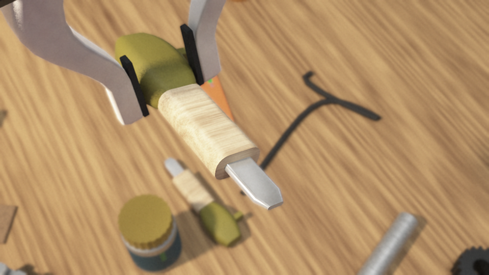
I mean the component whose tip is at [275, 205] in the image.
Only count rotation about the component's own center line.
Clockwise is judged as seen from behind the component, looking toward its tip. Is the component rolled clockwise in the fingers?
No

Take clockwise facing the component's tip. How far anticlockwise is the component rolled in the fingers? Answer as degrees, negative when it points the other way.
-20

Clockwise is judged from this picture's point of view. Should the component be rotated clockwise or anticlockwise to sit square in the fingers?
Anticlockwise

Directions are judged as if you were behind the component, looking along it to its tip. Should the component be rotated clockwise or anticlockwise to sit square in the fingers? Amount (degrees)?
20 degrees clockwise
